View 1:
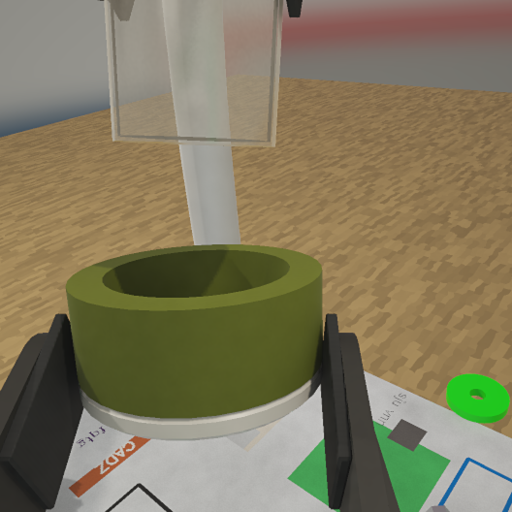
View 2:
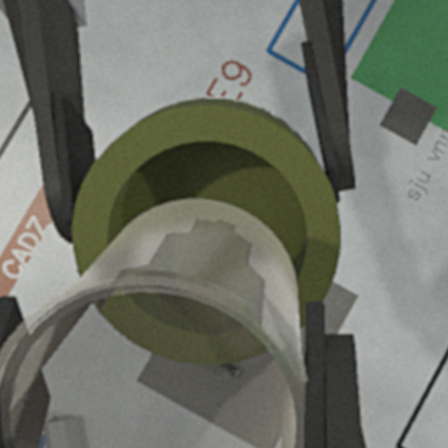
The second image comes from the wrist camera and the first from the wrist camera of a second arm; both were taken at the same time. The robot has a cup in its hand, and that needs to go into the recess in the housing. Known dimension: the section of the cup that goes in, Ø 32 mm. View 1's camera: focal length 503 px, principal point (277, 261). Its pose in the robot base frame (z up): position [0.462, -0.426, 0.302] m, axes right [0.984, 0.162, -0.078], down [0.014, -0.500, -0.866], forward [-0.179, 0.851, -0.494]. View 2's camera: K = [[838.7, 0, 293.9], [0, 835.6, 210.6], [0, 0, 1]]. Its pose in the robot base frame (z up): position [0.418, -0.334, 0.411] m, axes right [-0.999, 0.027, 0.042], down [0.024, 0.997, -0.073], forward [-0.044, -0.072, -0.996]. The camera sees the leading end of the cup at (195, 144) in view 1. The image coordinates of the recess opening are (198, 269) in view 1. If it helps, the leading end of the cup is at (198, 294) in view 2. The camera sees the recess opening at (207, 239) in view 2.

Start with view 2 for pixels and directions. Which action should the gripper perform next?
Tilt the cup's tail end 3 degrees to the right and 2 degrees toward the top of the picture, pivoting on its leading end. Move the cup 2.9 mm toward the top of the picture. Then push it straight in.
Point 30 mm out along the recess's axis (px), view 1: (188, 119)
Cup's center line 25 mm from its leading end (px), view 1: (195, 9)
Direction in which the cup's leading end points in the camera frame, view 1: [-0.03, 0.98, 0.21]
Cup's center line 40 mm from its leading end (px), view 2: (157, 413)
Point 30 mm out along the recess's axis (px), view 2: (197, 285)
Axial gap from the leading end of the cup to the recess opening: 25.3 mm
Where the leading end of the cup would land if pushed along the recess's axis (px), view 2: (207, 254)
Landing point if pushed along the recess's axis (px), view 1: (203, 266)
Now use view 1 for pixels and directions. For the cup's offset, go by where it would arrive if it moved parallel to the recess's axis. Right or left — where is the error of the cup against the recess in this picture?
Right
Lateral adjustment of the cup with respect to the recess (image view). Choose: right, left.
Left
